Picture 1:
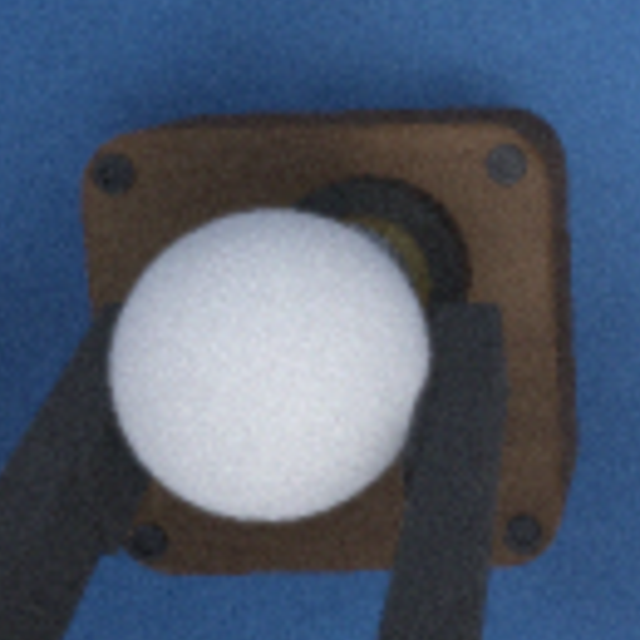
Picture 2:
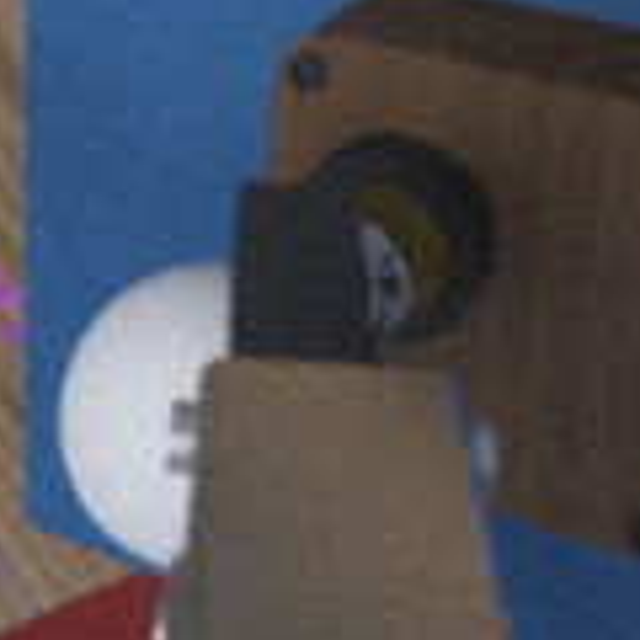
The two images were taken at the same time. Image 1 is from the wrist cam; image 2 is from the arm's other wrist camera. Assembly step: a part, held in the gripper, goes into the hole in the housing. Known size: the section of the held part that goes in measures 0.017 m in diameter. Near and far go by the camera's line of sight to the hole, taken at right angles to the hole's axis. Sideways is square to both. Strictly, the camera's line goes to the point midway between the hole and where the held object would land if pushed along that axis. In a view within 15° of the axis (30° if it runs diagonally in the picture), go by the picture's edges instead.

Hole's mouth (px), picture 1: (362, 283)
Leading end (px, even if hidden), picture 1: (348, 288)
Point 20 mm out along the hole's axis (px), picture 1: (322, 318)
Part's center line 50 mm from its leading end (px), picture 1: (235, 403)
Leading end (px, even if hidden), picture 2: (348, 274)
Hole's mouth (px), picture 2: (380, 249)
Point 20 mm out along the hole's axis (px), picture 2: (316, 322)
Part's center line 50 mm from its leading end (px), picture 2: (143, 485)
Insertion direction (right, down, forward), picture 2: [0.43, -0.29, 0.86]
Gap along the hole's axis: 8 mm
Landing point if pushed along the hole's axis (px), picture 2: (373, 246)
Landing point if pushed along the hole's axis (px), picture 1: (363, 275)

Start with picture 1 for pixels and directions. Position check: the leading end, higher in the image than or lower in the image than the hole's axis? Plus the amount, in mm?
Higher, 1 mm

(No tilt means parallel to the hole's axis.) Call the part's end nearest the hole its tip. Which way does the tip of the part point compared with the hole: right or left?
Left

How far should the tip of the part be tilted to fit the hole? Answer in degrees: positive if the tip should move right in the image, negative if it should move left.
+2°
